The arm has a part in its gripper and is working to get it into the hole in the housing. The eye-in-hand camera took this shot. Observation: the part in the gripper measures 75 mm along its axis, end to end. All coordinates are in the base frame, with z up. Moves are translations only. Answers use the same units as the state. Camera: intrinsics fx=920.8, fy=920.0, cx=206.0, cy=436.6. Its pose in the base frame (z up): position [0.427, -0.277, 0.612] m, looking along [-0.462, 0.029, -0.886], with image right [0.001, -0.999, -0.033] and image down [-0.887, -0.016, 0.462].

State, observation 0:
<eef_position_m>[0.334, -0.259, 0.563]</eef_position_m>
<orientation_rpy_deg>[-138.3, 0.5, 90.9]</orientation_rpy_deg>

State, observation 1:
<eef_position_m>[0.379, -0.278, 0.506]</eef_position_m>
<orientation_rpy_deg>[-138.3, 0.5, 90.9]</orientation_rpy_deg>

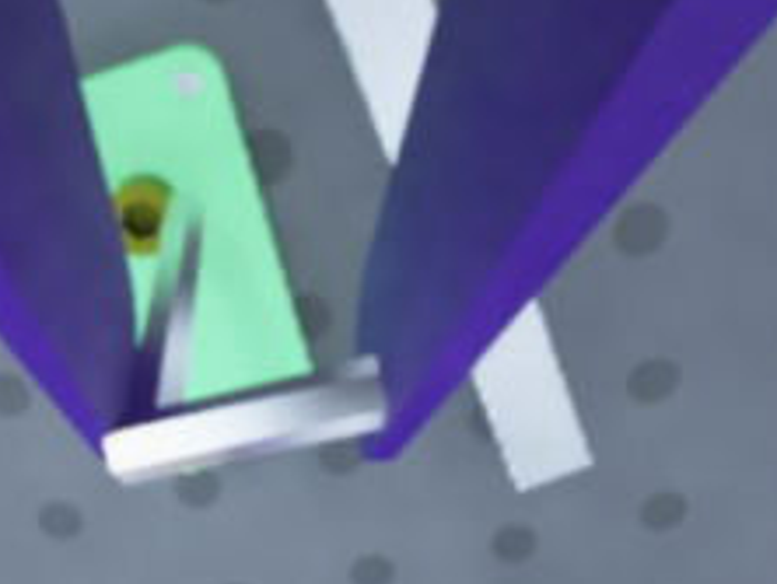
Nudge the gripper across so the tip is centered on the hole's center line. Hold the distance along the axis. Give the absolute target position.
[0.377, -0.270, 0.506]
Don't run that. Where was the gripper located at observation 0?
[0.334, -0.259, 0.563]
